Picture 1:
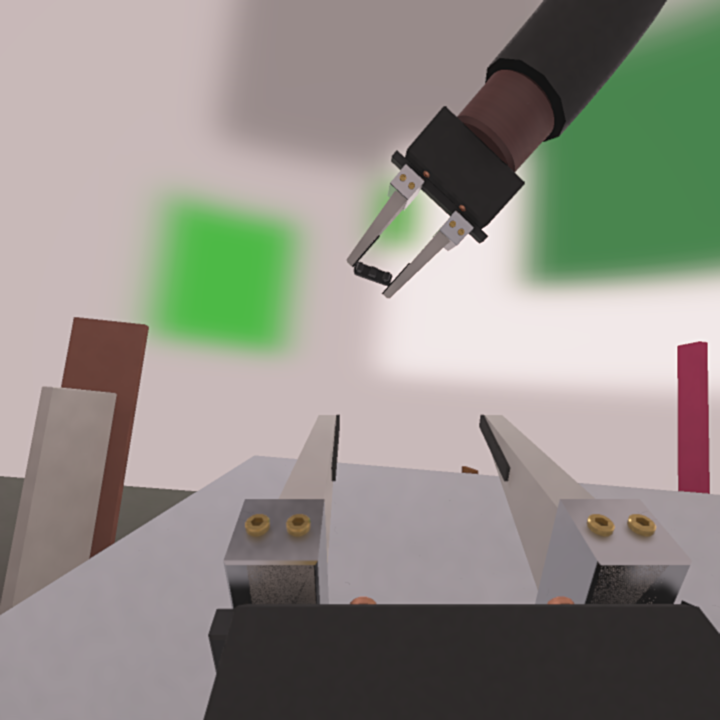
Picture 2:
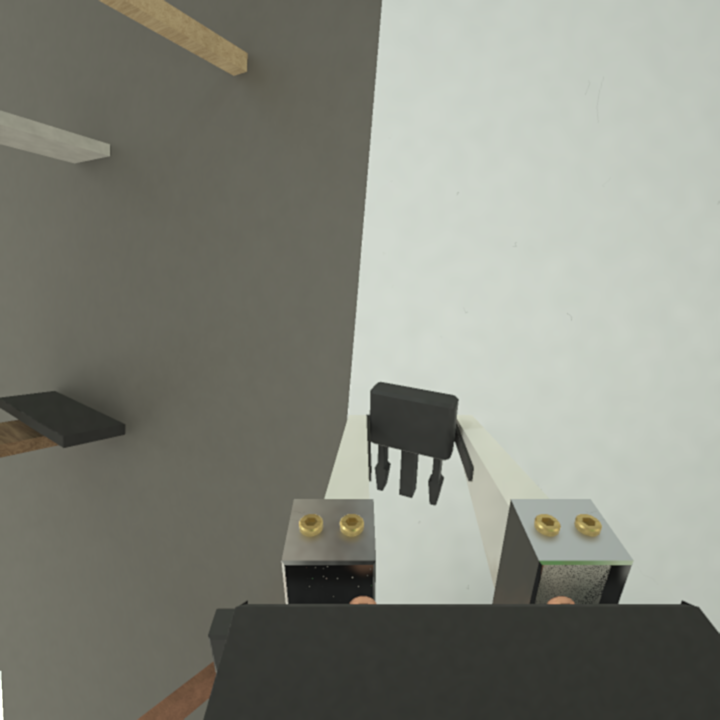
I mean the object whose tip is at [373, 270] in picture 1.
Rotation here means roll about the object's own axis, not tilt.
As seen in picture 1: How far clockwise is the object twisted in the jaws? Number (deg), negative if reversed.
-22

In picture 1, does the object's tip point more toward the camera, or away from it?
Toward

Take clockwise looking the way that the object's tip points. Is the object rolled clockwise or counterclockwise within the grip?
Clockwise

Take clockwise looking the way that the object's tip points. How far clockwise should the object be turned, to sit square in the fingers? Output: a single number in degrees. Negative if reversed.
-22
